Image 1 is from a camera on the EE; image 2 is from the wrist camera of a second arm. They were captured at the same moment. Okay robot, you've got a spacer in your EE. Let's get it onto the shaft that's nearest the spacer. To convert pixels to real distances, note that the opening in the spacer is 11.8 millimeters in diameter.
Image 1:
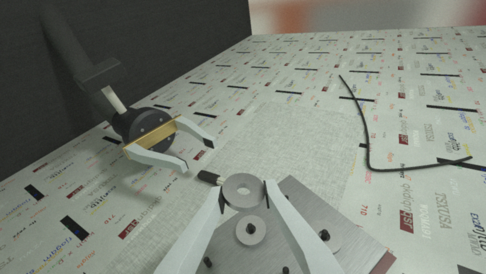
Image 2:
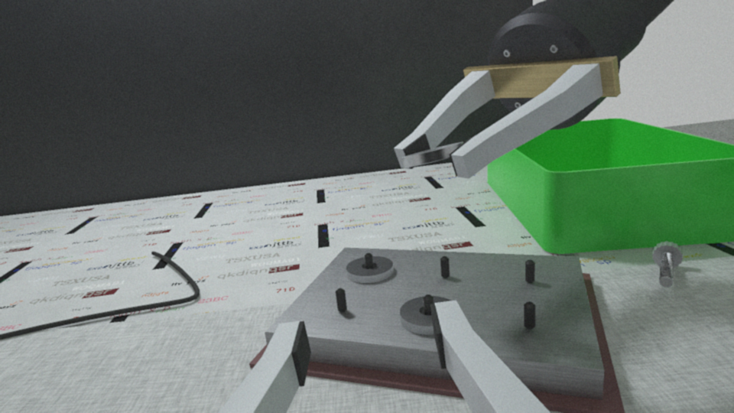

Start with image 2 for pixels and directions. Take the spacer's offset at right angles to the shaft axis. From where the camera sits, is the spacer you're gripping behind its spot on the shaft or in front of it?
Behind

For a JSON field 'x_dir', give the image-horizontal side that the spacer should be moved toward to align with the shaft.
left

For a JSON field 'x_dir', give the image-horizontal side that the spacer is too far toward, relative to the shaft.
right

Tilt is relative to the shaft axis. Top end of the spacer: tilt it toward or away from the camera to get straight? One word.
toward

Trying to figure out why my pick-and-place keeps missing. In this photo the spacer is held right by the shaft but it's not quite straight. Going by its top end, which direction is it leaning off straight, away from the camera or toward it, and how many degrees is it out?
Away from the camera, 9°

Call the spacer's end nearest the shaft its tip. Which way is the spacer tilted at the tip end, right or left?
Right

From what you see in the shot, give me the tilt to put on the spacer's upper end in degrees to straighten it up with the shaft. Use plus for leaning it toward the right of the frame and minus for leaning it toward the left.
10°

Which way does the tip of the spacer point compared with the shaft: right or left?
Right
